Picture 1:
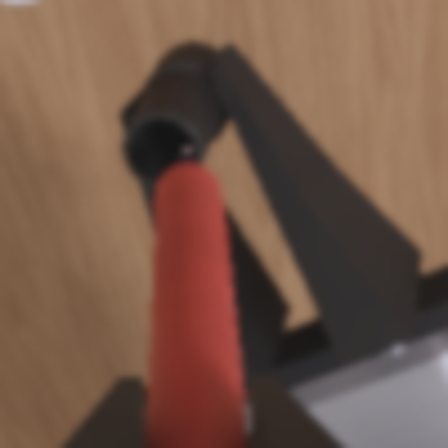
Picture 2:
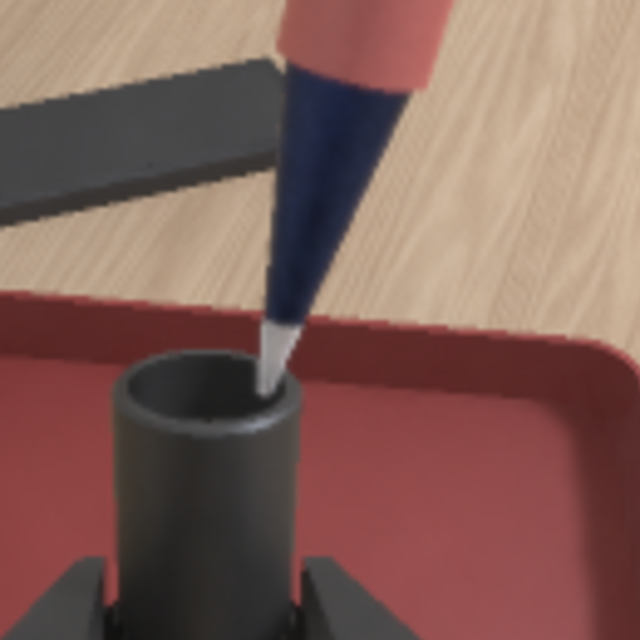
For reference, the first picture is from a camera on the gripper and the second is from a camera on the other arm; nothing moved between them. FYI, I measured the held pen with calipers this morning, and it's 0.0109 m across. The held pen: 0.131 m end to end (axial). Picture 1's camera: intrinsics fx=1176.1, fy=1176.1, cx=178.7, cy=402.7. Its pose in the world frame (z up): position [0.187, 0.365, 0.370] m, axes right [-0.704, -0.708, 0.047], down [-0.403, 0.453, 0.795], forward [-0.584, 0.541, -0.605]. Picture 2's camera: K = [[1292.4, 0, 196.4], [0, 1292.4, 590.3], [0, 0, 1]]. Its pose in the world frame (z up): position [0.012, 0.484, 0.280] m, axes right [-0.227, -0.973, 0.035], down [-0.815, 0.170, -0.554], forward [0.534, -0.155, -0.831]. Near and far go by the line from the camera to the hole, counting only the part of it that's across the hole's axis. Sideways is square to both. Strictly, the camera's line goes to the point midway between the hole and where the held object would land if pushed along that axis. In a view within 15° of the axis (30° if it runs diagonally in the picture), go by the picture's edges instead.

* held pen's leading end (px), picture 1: [187, 150]
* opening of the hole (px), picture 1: [162, 152]
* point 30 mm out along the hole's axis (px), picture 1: [127, 223]
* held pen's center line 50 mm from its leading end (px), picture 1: [190, 251]
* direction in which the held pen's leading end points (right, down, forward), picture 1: [0.00, -0.48, 0.87]
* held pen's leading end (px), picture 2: [263, 392]
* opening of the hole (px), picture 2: [206, 386]
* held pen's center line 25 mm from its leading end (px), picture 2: [350, 68]
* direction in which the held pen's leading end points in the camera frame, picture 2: [-0.21, 0.81, 0.55]
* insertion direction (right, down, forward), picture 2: [0.00, 0.83, 0.56]
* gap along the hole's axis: 0.3 mm
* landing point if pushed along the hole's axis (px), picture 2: [263, 395]
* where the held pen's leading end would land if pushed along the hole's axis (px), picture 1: [187, 149]
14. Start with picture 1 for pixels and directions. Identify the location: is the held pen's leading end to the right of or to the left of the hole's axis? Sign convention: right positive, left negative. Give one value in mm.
4.0
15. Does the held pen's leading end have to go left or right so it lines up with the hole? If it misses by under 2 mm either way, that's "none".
left
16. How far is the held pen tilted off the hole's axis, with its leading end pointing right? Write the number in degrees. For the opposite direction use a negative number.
-7
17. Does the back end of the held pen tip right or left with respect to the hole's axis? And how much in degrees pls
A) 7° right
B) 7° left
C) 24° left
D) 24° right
A
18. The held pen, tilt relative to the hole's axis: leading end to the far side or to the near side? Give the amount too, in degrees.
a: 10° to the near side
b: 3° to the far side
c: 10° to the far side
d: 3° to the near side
c
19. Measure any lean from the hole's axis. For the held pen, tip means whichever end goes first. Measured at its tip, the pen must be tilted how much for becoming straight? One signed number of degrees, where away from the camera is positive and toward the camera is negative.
-10°
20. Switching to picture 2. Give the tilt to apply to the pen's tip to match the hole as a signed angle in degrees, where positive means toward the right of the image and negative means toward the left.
+12°
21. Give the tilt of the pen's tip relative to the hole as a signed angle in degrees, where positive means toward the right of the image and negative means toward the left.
-12°
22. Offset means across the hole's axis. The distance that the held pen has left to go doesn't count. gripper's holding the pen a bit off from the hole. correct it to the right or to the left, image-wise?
to the left
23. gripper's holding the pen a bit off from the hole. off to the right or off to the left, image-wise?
to the right
